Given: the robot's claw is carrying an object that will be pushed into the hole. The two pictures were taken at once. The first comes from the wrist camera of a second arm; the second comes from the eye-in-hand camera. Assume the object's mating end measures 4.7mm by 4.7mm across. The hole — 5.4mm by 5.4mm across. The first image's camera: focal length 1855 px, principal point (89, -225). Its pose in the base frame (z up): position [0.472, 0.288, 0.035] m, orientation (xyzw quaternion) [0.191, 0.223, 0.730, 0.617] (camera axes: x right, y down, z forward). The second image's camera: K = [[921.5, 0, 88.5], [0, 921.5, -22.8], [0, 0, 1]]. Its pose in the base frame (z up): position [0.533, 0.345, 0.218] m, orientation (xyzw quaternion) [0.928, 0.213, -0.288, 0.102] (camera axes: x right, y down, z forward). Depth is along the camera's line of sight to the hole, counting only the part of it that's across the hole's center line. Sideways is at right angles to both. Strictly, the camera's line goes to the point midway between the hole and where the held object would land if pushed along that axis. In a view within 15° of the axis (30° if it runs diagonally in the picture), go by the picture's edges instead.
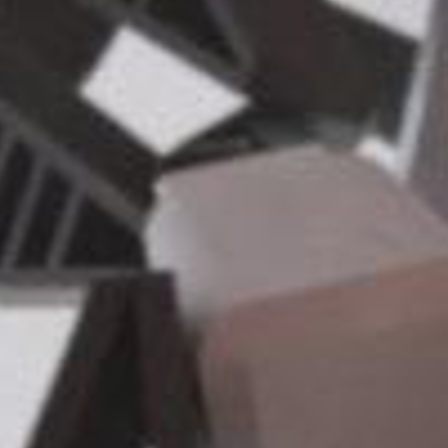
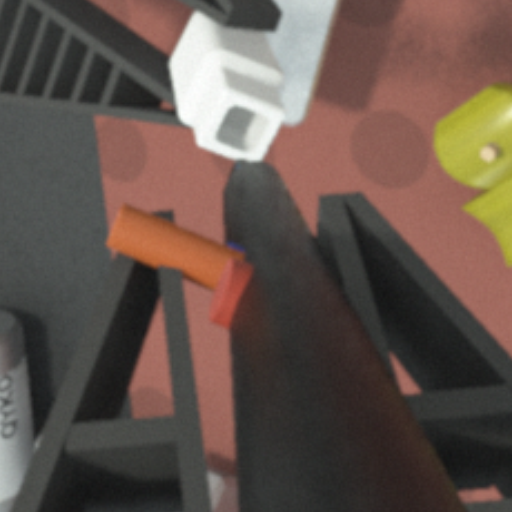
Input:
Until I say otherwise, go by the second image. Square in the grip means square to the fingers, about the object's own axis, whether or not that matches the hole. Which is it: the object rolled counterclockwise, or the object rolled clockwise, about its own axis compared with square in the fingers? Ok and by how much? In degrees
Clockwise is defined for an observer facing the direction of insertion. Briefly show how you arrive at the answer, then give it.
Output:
Across its tip, its midline runs from (228, 175) to (270, 192)
Square in the fingers, that would run from (227, 185) to (272, 181)
So it's rolled about 28° clockwise
Final answer: Clockwise, 28°

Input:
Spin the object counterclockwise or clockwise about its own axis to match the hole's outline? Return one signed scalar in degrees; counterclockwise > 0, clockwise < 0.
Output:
-3

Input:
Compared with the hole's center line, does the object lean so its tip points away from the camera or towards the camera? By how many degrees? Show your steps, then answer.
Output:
If it were straight, the object would be seen about 33° from end-on
It's seen about 13° from end-on
Its back end leans 33 - 13 = 20° towards the camera, so its tip points away from the camera
Final answer: Away, 20°

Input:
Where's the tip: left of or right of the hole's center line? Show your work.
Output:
Tip at (249, 183), hole at (242, 129)
Gap along the axis ≈ 11.4 mm
Pushed straight in, it lands at (234, 131)
Its miss has a component of 8.2 px left
Scale that way ≈ 8.53 px/mm
Offset = 8.2 / 8.53 = 1.0 mm
Final answer: Left
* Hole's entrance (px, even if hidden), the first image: (253, 240)
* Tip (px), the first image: (205, 192)
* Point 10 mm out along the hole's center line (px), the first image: (218, 183)
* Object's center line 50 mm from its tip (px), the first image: (295, 131)
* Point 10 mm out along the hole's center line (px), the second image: (256, 174)
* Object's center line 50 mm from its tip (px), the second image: (308, 396)
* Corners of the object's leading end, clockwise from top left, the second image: (236, 154), (279, 171), (262, 213), (220, 195)
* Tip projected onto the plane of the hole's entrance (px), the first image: (244, 258)
